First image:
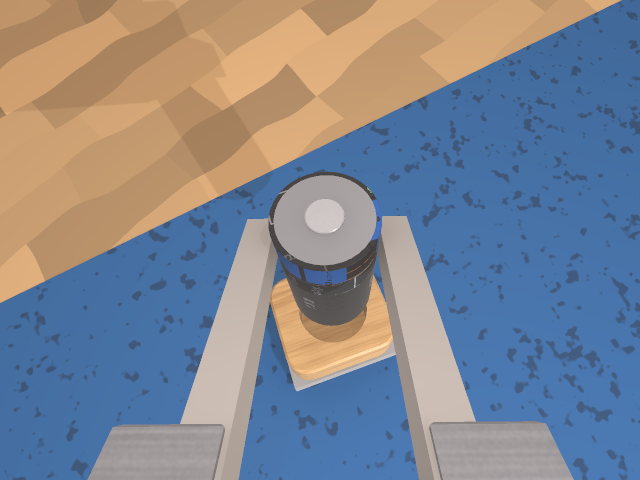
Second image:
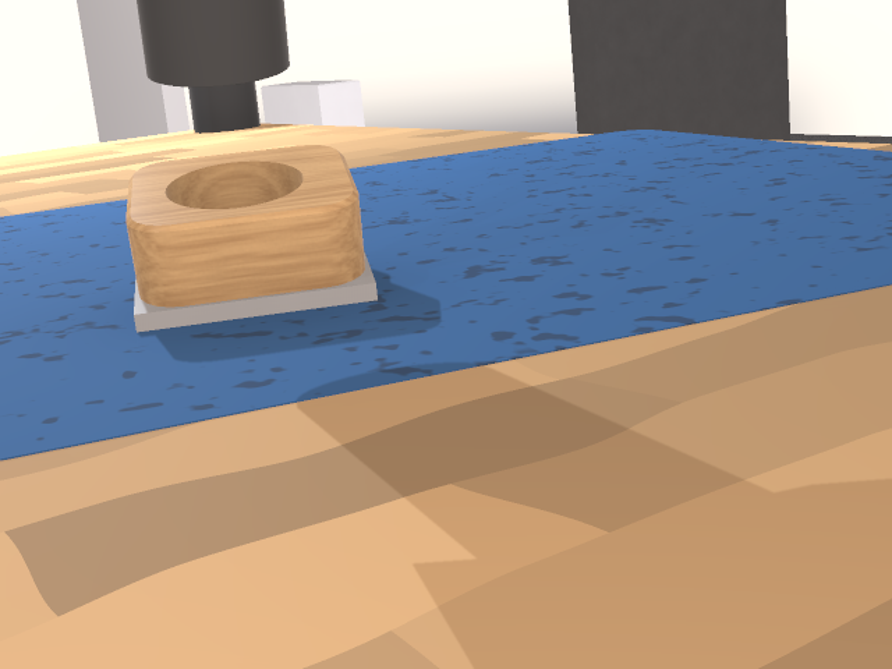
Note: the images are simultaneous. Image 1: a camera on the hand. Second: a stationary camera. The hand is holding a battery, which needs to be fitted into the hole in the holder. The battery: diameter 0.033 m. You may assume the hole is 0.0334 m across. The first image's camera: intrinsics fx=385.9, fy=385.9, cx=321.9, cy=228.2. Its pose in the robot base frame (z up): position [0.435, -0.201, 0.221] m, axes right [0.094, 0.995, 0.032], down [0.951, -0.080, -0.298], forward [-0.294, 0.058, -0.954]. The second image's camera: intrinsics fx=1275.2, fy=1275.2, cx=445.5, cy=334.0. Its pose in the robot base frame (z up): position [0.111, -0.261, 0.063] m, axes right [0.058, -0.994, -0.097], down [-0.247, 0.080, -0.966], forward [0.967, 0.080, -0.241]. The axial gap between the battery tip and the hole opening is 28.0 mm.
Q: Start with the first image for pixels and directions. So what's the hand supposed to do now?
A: It's lined up and straight, so push it straight in.
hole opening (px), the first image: x=332, y=308
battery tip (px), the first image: x=331, y=287
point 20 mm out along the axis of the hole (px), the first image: x=331, y=293
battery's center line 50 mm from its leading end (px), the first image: x=326, y=234
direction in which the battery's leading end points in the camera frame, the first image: [0.05, 0.47, 0.88]
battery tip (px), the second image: x=219, y=70
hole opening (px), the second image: x=234, y=184
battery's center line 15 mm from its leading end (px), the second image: x=211, y=5
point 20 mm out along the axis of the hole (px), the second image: x=223, y=104
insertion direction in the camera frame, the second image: [0.06, 0.89, 0.45]
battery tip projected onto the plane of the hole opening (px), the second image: x=234, y=184
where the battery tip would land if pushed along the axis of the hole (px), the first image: x=332, y=308
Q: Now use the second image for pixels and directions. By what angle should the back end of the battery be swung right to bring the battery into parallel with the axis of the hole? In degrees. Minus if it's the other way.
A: -1.3
